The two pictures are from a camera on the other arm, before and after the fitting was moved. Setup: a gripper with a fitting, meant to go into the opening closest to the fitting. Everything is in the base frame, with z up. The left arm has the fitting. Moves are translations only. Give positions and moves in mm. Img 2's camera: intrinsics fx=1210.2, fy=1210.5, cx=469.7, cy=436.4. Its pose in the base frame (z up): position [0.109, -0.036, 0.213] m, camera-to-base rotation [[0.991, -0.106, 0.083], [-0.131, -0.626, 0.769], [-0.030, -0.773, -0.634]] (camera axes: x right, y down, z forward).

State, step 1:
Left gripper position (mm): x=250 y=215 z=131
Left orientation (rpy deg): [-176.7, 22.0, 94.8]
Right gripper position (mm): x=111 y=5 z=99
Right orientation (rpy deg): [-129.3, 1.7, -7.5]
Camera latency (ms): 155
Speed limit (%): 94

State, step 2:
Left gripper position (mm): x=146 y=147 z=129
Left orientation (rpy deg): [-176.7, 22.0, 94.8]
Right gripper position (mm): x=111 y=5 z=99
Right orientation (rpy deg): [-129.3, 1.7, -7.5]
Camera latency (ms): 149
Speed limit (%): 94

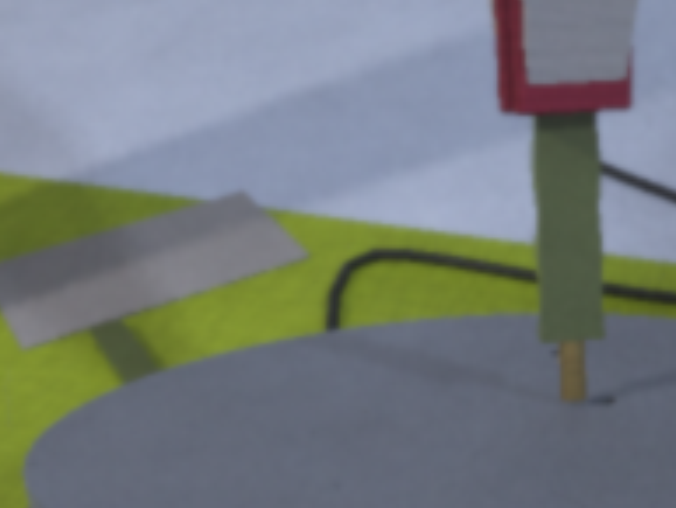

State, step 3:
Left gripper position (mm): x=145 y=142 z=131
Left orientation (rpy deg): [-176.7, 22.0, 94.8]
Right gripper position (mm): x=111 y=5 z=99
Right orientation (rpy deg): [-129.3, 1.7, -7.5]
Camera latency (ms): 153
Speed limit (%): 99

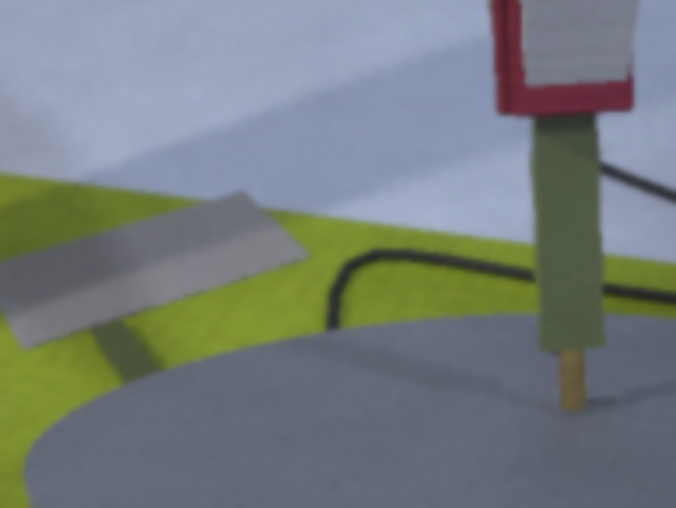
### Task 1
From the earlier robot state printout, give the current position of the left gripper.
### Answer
x=145 y=142 z=131
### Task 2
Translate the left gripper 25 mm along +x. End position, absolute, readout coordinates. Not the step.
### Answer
x=170 y=142 z=131
